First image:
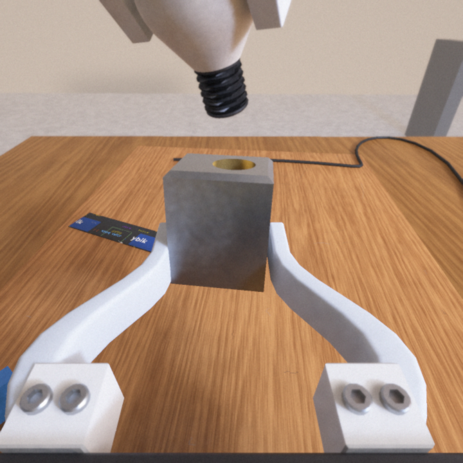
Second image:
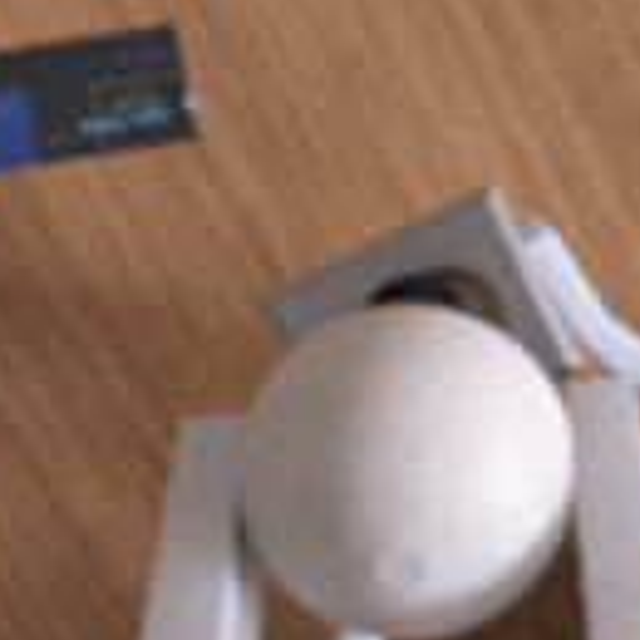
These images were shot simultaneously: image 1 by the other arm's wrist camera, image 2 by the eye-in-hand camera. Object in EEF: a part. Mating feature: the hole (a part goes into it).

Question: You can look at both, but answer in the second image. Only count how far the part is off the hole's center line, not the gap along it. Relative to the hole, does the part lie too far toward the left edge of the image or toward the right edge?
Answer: It lies too far toward the left edge.
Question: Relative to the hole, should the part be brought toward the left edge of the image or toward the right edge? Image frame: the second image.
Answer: It should be brought toward the right edge.
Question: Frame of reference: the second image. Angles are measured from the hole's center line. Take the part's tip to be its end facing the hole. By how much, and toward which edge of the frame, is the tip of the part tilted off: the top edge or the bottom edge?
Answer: 25° toward the top edge
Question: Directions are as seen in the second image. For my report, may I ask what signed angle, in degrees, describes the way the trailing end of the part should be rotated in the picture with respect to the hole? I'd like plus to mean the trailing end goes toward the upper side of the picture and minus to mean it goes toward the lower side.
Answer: +25°
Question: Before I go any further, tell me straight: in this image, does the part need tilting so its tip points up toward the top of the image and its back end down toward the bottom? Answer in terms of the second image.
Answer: No
